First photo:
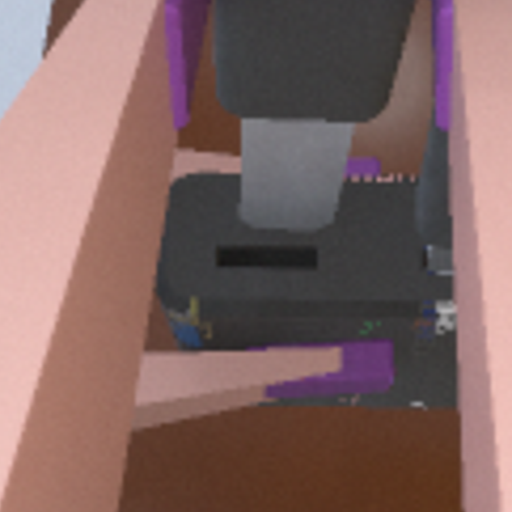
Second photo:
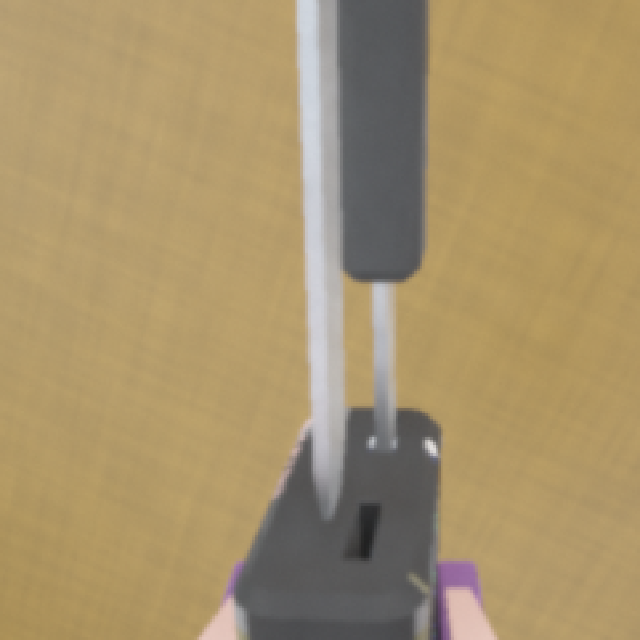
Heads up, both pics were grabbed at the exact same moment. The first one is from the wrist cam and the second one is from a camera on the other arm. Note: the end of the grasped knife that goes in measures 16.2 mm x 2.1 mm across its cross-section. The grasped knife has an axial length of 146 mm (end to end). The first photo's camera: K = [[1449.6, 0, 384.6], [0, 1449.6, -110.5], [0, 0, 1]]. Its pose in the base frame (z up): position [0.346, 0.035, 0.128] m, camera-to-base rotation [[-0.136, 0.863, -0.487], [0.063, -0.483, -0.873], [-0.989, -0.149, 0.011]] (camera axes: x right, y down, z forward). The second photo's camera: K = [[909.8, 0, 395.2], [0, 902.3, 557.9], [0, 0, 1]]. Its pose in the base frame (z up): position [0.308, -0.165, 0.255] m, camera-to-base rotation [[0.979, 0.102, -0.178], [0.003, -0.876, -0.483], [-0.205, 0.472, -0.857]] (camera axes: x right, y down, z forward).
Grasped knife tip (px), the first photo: (285, 226)
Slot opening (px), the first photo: (267, 257)
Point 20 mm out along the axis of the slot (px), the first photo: (263, 225)
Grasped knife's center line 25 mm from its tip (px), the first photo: (290, 184)
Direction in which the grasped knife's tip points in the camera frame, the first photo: [-0.09, 0.48, 0.87]
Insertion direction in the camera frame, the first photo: [-0.04, 0.49, 0.87]
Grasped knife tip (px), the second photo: (331, 505)
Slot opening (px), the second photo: (364, 528)
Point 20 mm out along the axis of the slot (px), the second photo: (361, 396)
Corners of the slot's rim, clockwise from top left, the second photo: (358, 500), (381, 501), (370, 559), (344, 558)
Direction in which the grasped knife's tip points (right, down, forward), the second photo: [-0.01, 0.89, 0.46]
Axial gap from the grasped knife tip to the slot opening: 1.9 mm
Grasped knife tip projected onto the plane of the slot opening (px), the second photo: (332, 517)
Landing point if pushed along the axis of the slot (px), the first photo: (285, 229)
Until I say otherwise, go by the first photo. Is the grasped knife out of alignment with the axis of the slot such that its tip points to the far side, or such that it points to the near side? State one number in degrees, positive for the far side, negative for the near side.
0.7
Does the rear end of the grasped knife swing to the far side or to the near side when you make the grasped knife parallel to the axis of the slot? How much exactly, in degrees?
0.7 deg to the far side
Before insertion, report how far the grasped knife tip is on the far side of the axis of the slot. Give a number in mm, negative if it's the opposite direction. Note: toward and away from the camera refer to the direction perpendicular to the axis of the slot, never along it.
4.6
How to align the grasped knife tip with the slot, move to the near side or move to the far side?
Near side
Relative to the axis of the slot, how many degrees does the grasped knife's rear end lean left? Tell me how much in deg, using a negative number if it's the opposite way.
-3.1
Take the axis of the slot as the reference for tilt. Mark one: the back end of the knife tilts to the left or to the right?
right
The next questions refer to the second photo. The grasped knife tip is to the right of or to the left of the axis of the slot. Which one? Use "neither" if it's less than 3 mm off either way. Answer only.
Left
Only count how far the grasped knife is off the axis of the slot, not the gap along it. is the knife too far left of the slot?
yes
